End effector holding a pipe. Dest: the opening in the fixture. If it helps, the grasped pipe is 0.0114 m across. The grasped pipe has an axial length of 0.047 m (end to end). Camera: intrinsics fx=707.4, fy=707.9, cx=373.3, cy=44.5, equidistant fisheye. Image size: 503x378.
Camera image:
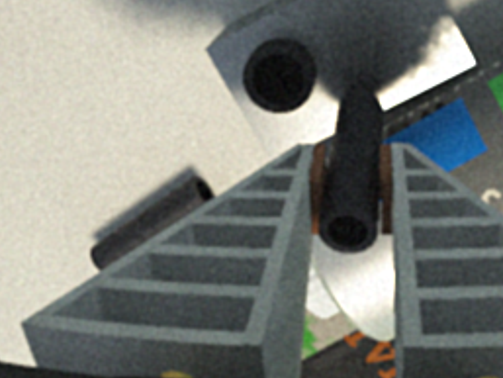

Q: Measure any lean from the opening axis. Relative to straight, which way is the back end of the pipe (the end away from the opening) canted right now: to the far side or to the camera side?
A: Far side
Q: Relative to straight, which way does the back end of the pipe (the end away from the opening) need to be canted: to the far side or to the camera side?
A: Camera side
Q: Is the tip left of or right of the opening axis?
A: right
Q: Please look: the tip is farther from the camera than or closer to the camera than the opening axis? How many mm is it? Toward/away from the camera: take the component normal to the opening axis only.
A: farther, 2 mm
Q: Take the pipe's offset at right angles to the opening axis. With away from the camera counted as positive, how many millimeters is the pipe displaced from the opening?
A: 2 mm
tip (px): (360, 111)
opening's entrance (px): (278, 79)
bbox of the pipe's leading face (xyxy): [337, 90, 383, 131]
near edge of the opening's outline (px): (284, 54)
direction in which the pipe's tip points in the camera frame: [0.03, -0.39, 0.92]
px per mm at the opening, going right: 4.1
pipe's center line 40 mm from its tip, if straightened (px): (355, 180)
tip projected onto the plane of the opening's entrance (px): (360, 110)
